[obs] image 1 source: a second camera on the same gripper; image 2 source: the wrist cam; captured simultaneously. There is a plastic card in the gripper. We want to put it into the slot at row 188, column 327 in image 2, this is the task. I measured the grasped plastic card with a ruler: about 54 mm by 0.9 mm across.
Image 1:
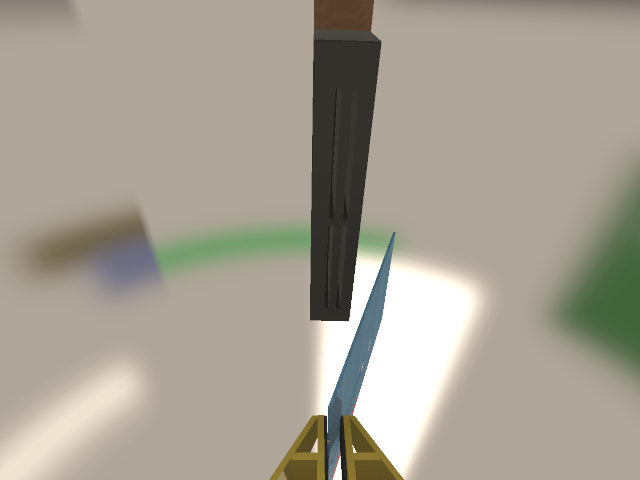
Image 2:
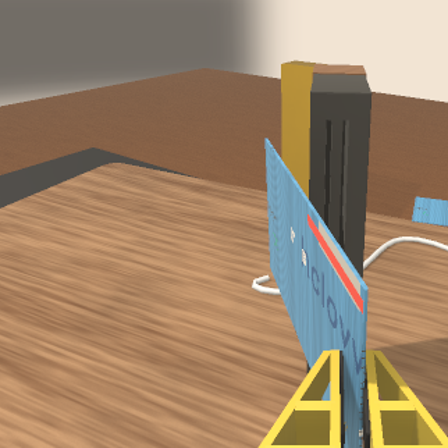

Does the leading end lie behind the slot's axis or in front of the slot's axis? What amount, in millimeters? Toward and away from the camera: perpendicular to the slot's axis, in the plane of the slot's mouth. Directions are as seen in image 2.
Behind, 6.6 mm
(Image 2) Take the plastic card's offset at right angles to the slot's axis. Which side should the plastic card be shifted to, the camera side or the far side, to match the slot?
The camera side, 6.6 mm.
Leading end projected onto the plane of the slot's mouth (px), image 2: (271, 195)
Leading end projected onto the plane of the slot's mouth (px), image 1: (384, 267)
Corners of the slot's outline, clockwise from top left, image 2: (326, 120), (332, 120), (328, 250), (323, 250)
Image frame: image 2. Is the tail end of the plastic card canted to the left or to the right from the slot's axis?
Right
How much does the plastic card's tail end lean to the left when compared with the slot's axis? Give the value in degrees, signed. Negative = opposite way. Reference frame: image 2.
-21
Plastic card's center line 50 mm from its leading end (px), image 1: (360, 360)
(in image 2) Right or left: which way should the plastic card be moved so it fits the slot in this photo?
right
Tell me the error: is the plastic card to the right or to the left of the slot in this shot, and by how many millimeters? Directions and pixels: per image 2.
To the left, 21.1 millimeters
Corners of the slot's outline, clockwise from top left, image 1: (342, 226), (347, 226), (339, 308), (335, 308)
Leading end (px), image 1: (387, 278)
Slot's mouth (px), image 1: (341, 271)
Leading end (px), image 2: (268, 205)
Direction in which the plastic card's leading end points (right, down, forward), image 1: [0.35, -0.52, 0.78]
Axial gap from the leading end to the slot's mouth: 8.8 mm
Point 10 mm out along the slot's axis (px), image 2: (327, 199)
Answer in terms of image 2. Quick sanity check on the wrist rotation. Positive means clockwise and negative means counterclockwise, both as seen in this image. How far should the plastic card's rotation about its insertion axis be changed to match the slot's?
2°
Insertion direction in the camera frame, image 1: [0.00, -0.59, 0.81]
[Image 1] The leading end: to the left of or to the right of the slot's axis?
Right
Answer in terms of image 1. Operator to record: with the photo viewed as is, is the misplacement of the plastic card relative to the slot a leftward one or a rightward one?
Rightward
